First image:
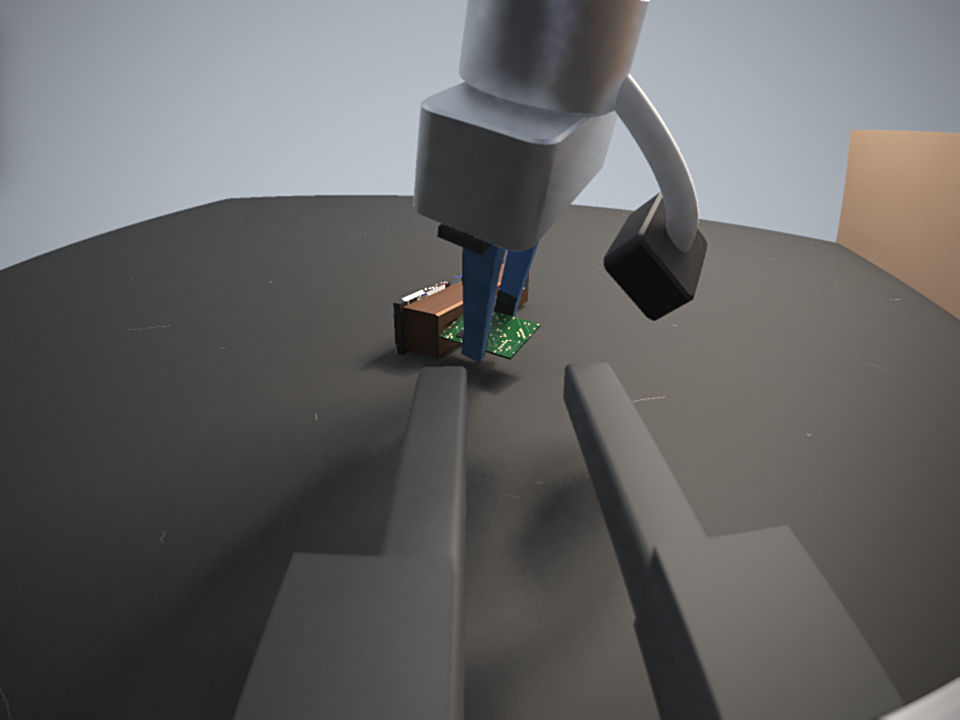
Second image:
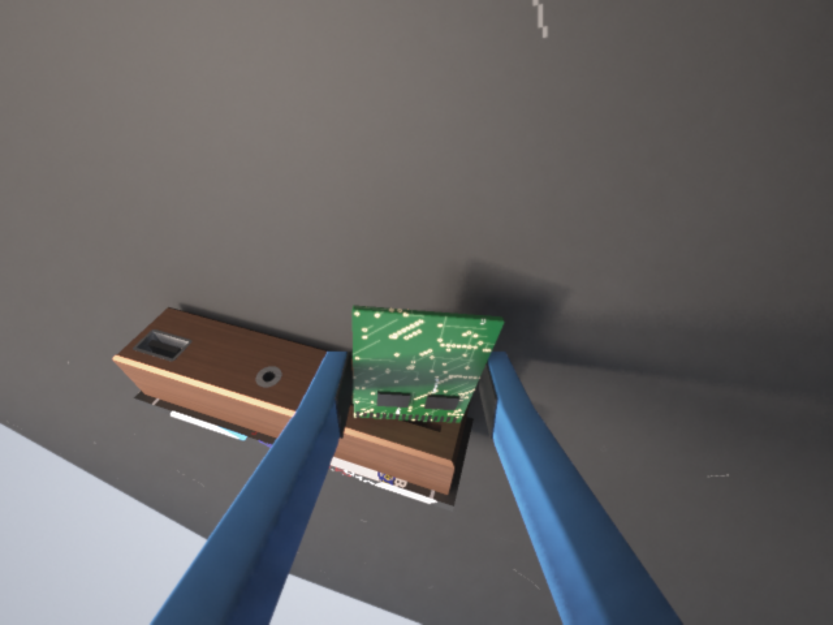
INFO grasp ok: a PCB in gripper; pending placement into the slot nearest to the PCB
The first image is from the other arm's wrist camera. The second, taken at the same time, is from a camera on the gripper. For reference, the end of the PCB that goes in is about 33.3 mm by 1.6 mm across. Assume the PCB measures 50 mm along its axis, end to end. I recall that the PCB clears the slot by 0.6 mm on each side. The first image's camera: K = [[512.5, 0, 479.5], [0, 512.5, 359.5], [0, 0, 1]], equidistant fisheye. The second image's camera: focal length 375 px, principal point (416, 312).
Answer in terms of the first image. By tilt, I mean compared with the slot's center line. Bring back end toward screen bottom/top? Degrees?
Toward screen top, 2°
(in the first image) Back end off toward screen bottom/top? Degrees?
Toward screen bottom, 2°
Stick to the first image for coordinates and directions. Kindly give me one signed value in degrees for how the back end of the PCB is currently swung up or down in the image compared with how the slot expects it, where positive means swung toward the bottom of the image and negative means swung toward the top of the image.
+2°
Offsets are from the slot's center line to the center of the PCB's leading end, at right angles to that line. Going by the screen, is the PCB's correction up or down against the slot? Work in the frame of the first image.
The correction is up on the screen.
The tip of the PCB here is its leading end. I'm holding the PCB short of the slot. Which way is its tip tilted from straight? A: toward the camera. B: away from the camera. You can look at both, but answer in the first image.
B
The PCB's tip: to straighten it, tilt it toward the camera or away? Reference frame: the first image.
Toward, by 5°.
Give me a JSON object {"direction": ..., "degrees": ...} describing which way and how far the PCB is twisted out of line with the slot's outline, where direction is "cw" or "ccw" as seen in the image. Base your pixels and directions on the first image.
{"direction": "ccw", "degrees": 17}
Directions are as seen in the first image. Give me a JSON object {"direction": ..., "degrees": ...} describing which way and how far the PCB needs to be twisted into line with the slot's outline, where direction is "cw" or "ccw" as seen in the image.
{"direction": "cw", "degrees": 17}
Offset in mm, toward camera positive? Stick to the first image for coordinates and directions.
6.1 mm
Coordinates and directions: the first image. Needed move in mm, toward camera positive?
-6.1 mm
